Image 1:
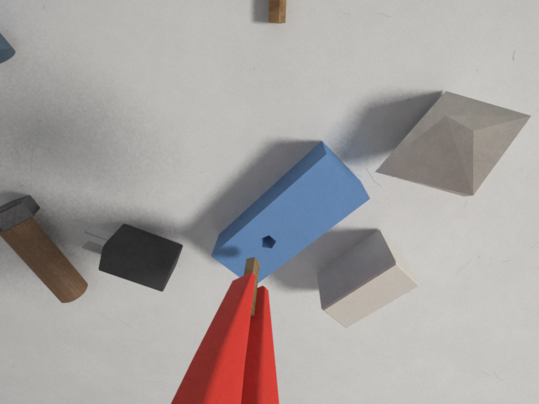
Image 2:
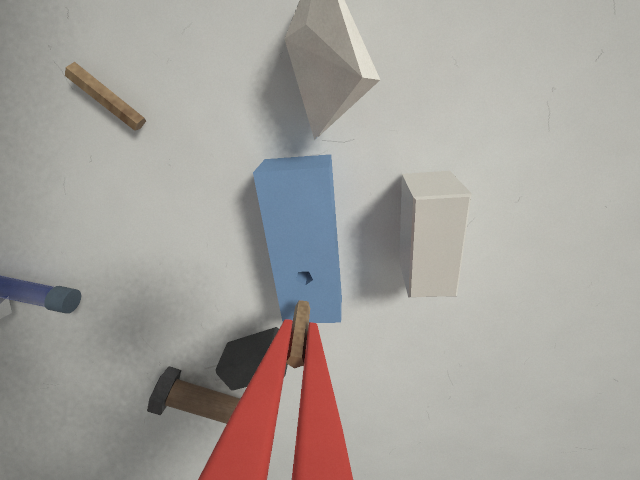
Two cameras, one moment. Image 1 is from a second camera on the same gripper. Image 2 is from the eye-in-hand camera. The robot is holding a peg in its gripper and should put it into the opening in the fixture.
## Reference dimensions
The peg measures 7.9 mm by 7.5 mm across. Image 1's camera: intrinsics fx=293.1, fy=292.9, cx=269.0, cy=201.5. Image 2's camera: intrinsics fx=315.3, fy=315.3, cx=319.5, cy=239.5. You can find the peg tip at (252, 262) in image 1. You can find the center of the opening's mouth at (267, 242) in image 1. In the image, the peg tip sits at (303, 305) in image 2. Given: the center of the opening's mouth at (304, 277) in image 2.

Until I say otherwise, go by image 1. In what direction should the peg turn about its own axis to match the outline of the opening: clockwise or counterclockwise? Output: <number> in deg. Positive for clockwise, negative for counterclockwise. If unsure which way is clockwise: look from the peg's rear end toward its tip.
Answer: -13
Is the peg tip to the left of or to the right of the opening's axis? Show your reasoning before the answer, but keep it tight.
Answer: Tip at (252, 262), opening at (267, 242)
Gap along the axis ≈ 9.5 mm
Pushed straight in, it lands at (254, 251)
Its miss has a component of 12.3 px left
Scale that way ≈ 1.74 px/mm
Offset = 12.3 / 1.74 = 7.1 mm
=> left
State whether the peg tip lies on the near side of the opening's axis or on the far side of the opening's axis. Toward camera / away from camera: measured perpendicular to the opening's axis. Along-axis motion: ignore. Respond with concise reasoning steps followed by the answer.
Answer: Image 1: tip at (252, 262), opening at (267, 242)
Image 2: tip at (303, 305), opening at (304, 277)
Let g be the gap along the axis, d the offset away from image 1's camera, and s the offset to the right in image 1
s ≈ -7.1 mm
In image 1 it looks 11.9 mm out along the axis: 0.59 g + 0.81 d + 0.03 s = 11.9
In image 2 it looks 2.2 mm across the axis (right is positive): 0.8 d + 0.6 s = 2.2
Solving: g = 9.4 mm, d = 8.1 mm
=> far side
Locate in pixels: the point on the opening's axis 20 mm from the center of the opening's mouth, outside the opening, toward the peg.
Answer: (265, 265)
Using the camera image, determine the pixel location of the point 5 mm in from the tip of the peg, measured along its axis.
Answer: (251, 268)
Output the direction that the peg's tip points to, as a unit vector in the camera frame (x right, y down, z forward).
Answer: [0.05, -0.50, 0.86]
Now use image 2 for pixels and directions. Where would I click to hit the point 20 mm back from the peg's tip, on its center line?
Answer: (298, 335)
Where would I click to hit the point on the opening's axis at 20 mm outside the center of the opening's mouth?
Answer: (299, 302)
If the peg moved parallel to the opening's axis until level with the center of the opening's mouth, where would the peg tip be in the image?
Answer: (305, 294)
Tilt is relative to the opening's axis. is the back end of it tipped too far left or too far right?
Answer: right
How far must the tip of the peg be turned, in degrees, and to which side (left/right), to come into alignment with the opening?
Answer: 2 degrees, right
